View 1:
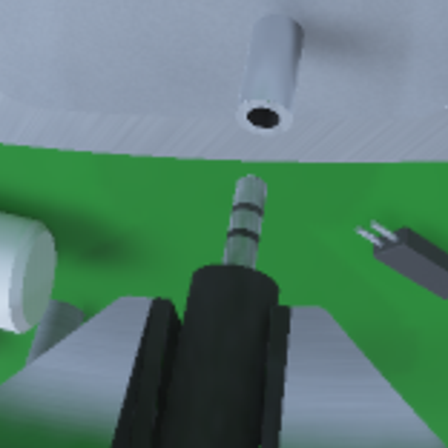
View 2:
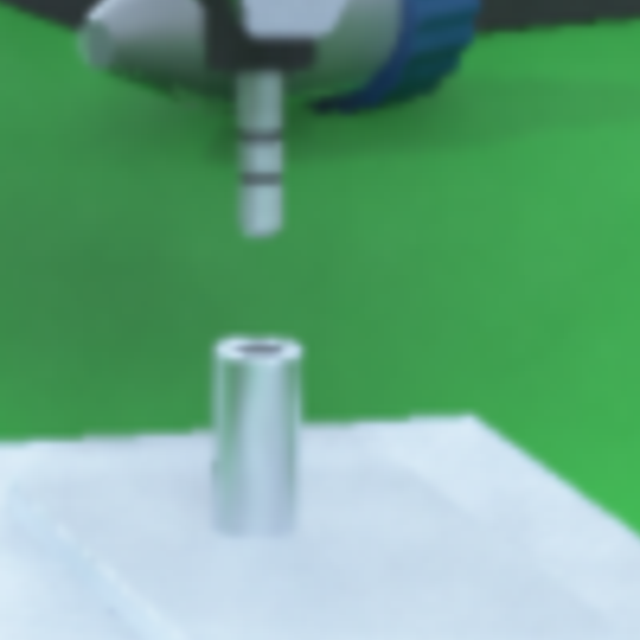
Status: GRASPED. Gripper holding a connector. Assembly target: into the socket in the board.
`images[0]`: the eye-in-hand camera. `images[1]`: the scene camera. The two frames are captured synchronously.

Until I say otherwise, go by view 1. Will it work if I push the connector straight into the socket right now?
Yes. It's lined up and straight, so push it straight in.
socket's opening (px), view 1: (263, 117)
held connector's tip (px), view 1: (252, 182)
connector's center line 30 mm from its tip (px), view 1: (212, 423)
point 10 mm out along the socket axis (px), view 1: (252, 183)
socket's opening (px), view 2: (258, 350)
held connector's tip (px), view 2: (261, 231)
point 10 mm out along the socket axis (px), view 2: (262, 230)
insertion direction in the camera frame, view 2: [-0.02, 0.96, 0.28]
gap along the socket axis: 9.9 mm
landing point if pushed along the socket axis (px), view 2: (258, 350)
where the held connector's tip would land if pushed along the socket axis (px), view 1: (263, 117)
